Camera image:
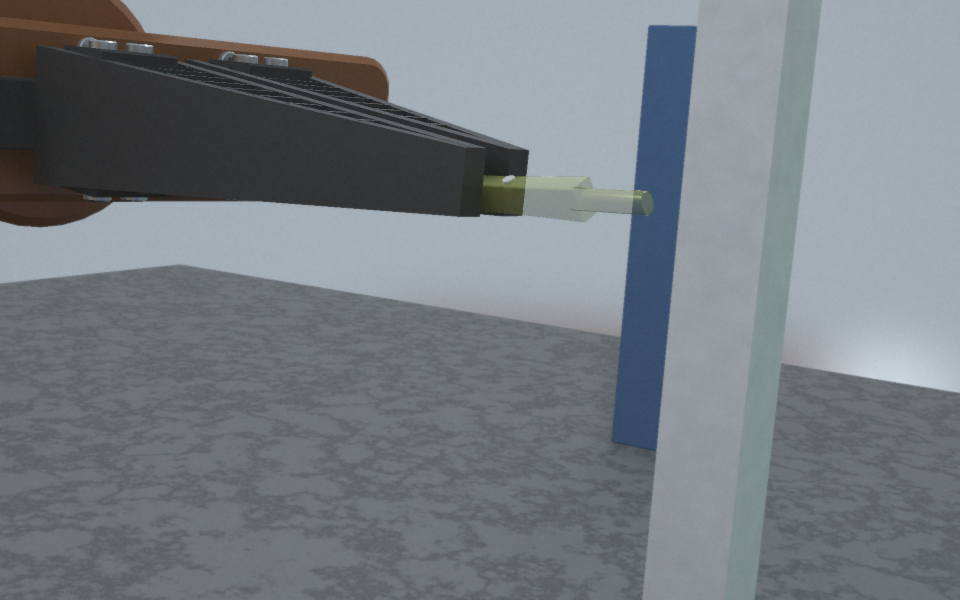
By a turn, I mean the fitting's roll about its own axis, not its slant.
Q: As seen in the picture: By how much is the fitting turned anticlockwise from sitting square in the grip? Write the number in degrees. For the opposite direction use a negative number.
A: 29.7
